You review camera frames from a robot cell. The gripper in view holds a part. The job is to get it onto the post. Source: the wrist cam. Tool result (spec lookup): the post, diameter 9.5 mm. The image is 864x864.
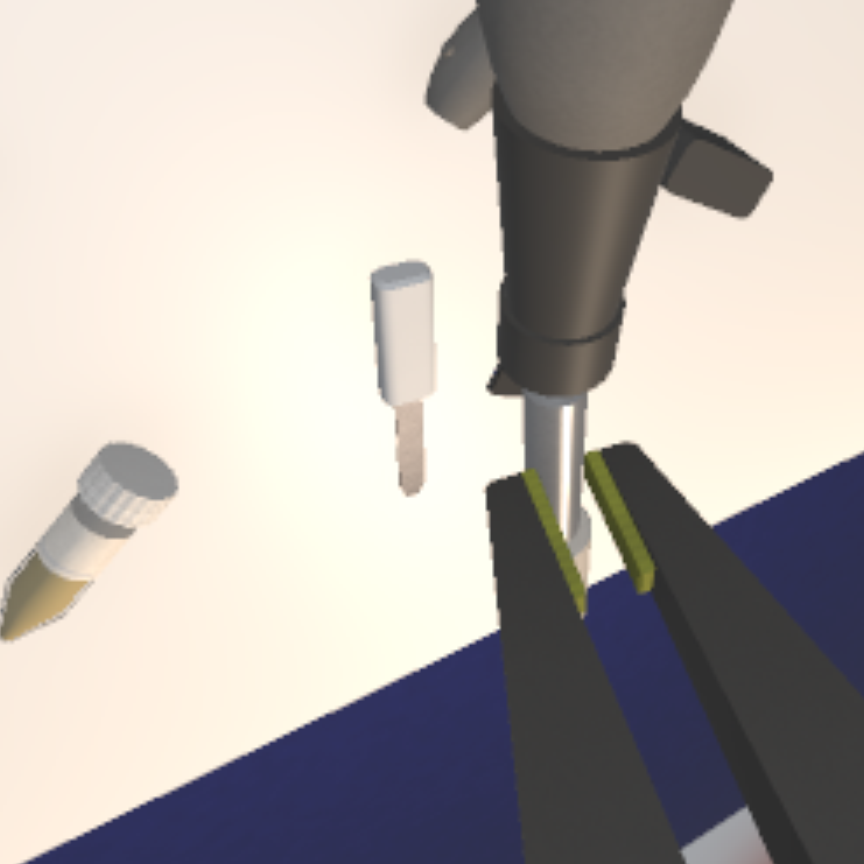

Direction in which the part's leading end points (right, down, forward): [-0.12, 0.66, 0.74]
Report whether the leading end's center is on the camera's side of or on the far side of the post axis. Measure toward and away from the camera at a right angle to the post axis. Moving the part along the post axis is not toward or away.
Camera's side
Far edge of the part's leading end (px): [556, 308]
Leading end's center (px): [555, 351]
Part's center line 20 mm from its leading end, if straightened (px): [557, 237]
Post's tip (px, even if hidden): [555, 376]
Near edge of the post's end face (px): [555, 396]
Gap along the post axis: 11 mm
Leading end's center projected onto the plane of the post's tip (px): [554, 400]
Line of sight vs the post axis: 39.3°
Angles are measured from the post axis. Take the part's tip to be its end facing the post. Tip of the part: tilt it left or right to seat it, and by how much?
Right by 4.1°
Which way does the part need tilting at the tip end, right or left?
Right
